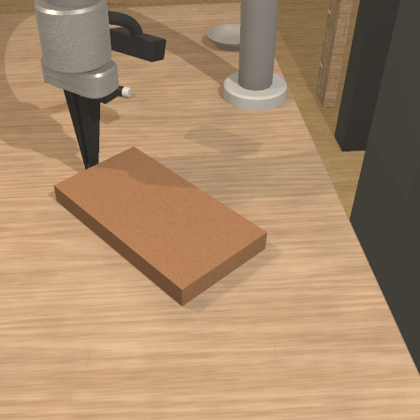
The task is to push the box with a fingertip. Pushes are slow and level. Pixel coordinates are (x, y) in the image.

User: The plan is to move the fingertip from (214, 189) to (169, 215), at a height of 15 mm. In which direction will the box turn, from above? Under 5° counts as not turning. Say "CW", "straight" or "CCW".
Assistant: CW
